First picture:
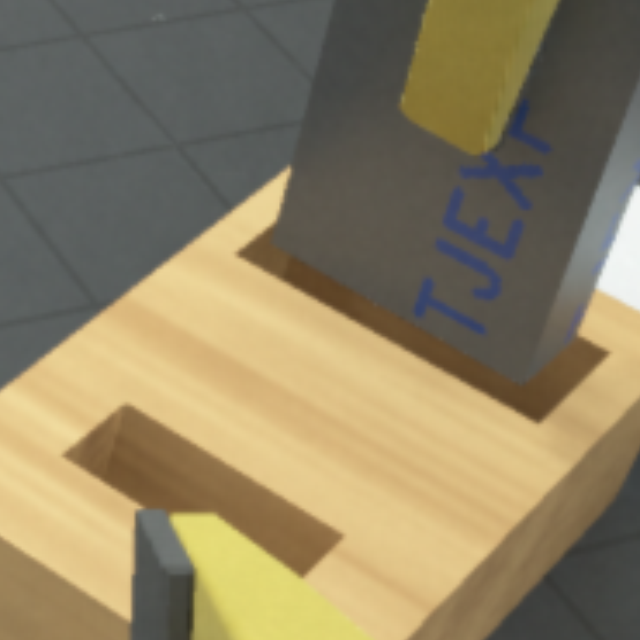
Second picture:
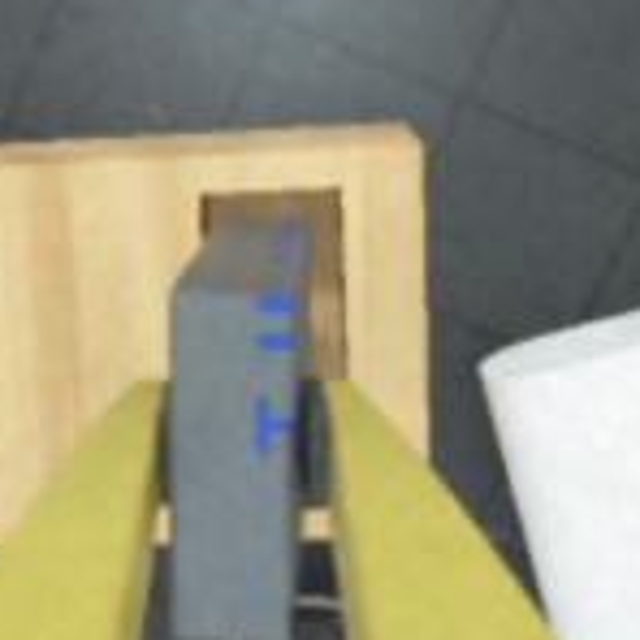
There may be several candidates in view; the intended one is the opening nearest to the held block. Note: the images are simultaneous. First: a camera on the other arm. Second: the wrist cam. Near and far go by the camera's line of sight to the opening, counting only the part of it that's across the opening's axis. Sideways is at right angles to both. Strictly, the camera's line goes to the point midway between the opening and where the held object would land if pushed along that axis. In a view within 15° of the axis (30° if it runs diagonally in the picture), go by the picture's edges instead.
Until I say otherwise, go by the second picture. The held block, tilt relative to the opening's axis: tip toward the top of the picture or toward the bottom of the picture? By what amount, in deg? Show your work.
Tip at x=265, y=350
50 mm back along its center line: x=236, y=450
If it were straight, that would be at x=259, y=462
The difference has a component of 11.5 px toward the top of the picture
At about 8.69 px/mm, that's 11.5 / 8.69 = 1.3 mm
Its tail end leans asin(1.3 / 50) = 1° that way, so its tip points toward the bottom of the picture
Answer: down, 1°
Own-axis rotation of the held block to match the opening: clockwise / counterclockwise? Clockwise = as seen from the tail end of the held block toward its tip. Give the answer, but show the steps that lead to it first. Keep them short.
Across its tip, its midline runs from x=224, y=349 to x=306, y=351
Matched to the opening, that would run from x=224, y=351 to x=306, y=349
So it's rolled about 3° clockwise
Answer: counterclockwise
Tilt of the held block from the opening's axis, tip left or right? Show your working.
Tip at x=265, y=350
50 mm back along its center line: x=236, y=450
If it were straight, that would be at x=259, y=462
The difference has a component of 23.2 px left
At about 9.15 px/mm, that's 23.2 / 9.15 = 2.5 mm
Its tail end leans asin(2.5 / 50) = 3° that way, so its tip points right
Answer: right
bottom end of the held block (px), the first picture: x=418, y=293
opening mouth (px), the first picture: x=419, y=302
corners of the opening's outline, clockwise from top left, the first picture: x=233, y=254, x=311, y=192, x=611, y=352, x=538, y=424
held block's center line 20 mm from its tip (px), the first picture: x=457, y=175
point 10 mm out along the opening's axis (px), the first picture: x=442, y=244
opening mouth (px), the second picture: x=276, y=346
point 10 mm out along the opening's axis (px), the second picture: x=275, y=364
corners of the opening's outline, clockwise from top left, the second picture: x=197, y=193, x=341, y=186, x=352, y=494, x=214, y=498
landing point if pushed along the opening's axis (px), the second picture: x=265, y=346
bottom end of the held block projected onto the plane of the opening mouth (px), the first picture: x=413, y=307
